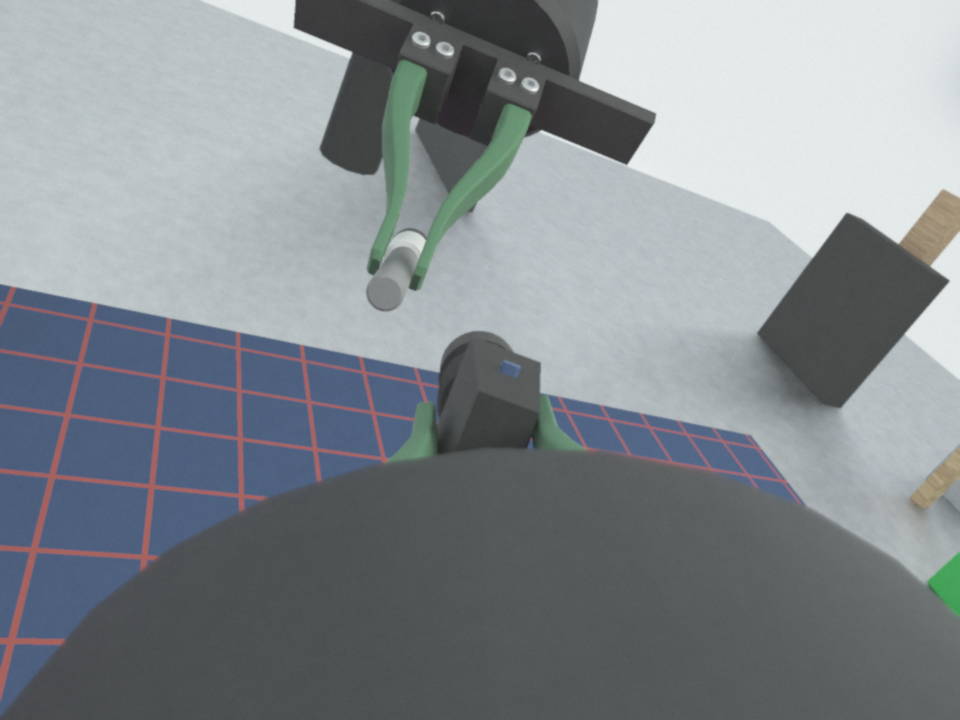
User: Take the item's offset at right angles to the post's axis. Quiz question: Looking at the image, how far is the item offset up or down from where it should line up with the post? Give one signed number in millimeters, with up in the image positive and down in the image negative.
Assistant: -19.3 mm

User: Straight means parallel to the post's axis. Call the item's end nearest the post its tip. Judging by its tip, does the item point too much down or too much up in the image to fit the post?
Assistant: down

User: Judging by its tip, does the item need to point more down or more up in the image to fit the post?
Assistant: up

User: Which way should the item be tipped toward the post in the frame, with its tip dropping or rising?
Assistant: rising

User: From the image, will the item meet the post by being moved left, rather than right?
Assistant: Yes
